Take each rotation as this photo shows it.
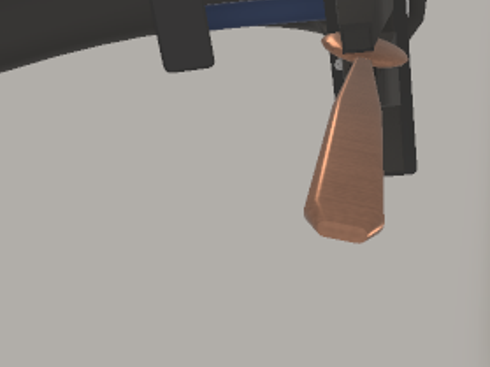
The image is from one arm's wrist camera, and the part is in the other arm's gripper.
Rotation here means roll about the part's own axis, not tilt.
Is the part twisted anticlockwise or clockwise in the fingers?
clockwise
